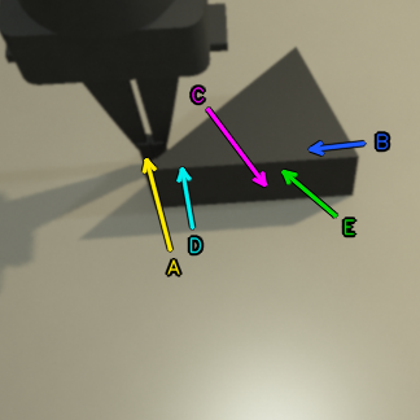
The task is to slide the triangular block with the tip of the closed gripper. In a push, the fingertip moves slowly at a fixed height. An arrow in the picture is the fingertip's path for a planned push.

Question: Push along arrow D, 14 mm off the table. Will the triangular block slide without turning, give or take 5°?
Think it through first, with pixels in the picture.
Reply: The push goes from [192, 227] to [182, 169].
In the picture, it goes mostly up.
The center of mass is at [268, 143]. Projected to the push's height, it's at [268, 151].
The push's line passes left of the center of mass.
Pushing up, left of the center of mass, turns it clockwise.
Answer: No.
